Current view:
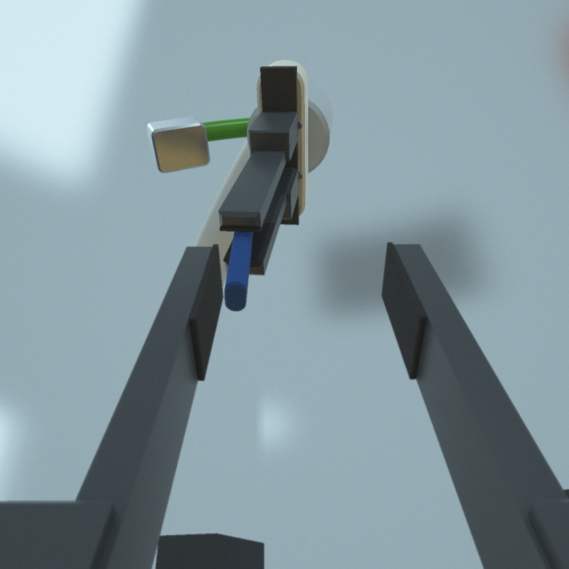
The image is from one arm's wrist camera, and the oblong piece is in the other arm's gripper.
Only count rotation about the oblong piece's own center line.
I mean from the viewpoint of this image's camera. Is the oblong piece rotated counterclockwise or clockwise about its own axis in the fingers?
clockwise

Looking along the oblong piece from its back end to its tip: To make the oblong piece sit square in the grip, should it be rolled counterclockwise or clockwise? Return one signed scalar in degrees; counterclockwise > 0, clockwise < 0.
-5

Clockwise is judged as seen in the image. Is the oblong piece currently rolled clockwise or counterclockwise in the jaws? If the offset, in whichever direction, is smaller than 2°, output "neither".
clockwise

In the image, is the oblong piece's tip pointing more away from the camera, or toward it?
toward
